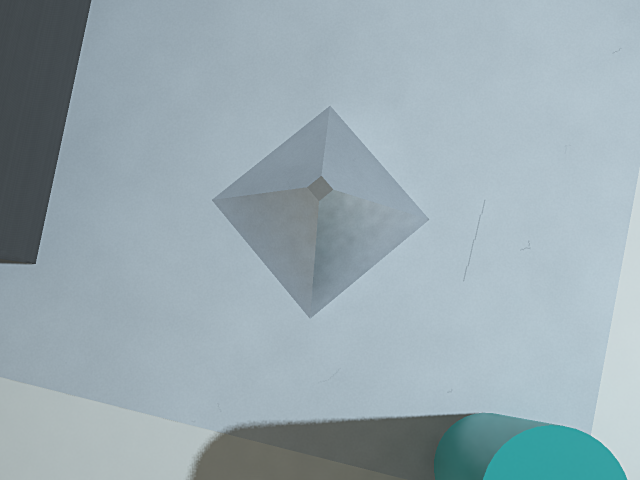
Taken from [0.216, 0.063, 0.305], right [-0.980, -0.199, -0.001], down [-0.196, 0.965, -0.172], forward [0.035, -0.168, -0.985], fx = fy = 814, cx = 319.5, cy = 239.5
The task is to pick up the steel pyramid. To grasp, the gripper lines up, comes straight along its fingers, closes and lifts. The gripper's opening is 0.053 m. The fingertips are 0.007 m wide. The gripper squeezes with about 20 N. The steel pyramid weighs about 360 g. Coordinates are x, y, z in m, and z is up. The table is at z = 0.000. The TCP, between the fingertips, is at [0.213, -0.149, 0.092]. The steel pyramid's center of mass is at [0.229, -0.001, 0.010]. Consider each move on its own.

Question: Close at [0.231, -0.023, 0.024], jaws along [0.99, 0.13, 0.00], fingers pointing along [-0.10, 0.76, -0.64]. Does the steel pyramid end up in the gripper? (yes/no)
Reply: no

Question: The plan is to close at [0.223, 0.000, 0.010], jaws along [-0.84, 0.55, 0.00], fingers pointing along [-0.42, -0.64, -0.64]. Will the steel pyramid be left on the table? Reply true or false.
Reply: true
